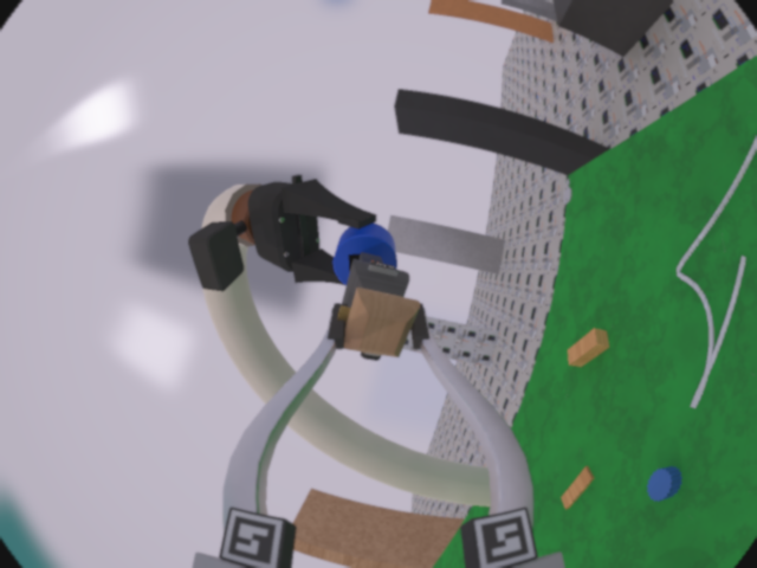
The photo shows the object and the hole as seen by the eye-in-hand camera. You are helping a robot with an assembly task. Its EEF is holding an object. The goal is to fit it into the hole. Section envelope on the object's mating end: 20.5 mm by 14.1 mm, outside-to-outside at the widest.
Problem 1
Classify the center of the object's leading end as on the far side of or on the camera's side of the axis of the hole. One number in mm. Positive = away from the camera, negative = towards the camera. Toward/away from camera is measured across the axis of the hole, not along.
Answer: -1.8
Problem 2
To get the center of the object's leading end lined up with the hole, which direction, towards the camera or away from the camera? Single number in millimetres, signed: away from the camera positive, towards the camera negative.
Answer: +1.8
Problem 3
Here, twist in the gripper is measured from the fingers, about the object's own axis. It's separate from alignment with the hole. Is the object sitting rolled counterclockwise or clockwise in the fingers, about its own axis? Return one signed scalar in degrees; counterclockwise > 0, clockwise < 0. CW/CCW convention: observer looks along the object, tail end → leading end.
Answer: -16.3
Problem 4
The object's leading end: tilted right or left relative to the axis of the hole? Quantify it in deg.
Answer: Left, 5.7°
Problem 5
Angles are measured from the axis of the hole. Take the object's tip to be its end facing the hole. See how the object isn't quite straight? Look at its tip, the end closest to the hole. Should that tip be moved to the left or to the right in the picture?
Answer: Right
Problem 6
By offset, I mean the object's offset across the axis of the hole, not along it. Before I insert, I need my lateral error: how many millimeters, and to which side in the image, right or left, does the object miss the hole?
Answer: 5.4 mm, right
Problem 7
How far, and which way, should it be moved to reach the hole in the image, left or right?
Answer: 5.4 mm left
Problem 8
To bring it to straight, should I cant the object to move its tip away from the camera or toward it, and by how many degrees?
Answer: Tip toward the camera, 8.6°
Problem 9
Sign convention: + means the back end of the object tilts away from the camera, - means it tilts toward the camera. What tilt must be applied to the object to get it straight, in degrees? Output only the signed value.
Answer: +8.6
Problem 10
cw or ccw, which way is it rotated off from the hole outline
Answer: cw
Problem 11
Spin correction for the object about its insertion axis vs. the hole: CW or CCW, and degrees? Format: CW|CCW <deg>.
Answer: CCW 16.8
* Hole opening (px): (359, 267)
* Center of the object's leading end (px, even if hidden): (366, 267)
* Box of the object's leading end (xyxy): [354, 252, 380, 281]
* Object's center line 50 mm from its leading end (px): (374, 300)
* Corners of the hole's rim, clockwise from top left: (348, 254), (369, 254), (369, 279), (349, 279)
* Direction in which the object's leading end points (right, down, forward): [-0.12, -0.41, 0.91]
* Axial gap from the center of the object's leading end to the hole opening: 2.2 mm
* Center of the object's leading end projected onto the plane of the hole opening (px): (367, 265)
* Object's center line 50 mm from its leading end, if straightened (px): (363, 311)
